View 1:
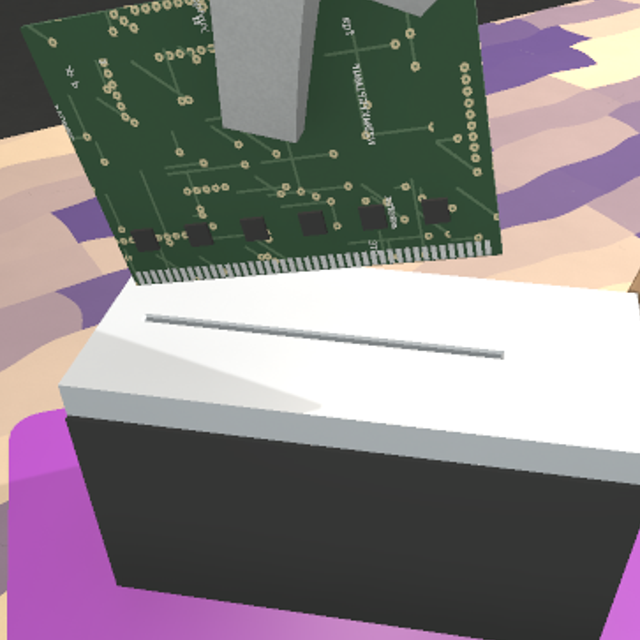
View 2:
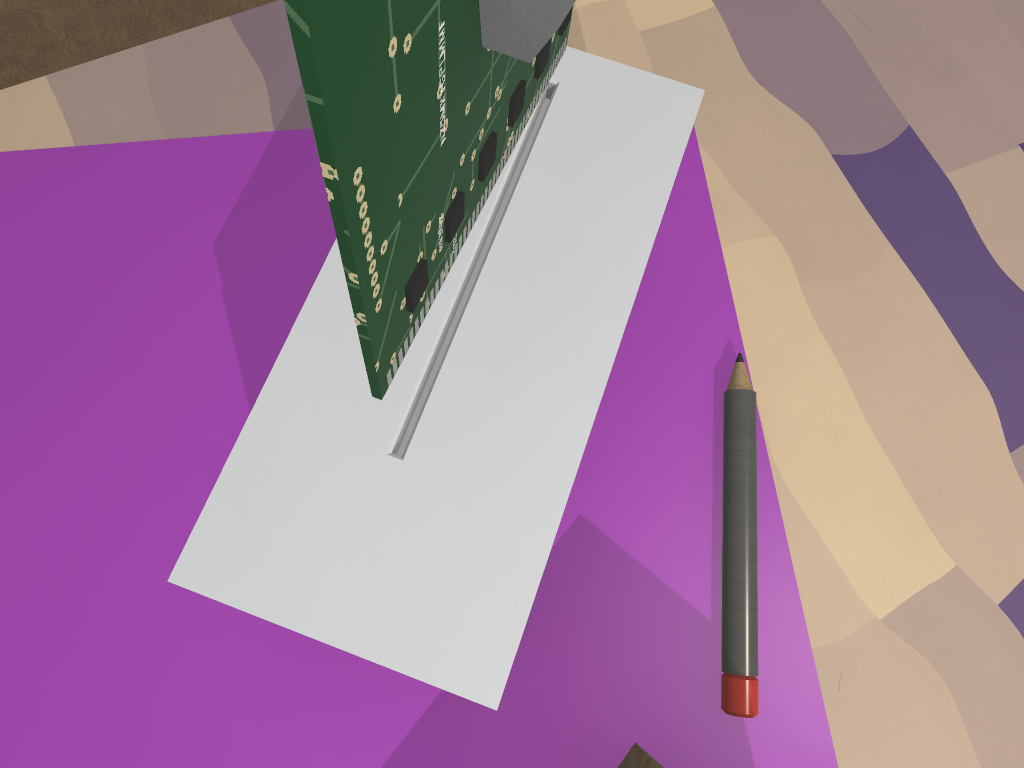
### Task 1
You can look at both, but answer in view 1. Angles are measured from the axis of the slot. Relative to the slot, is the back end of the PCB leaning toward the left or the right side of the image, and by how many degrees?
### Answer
Toward the left side, 12 degrees
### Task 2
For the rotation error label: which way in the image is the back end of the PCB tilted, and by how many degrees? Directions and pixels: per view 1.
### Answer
Left, 12°
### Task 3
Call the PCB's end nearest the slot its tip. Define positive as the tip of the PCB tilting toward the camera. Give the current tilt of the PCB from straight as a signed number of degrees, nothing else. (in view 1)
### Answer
2
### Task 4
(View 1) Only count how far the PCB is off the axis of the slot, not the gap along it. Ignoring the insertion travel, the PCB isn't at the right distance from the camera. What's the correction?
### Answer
Bring it closer to the camera.
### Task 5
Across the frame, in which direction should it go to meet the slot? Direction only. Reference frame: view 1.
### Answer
right
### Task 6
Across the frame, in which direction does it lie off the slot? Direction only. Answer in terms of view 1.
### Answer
left
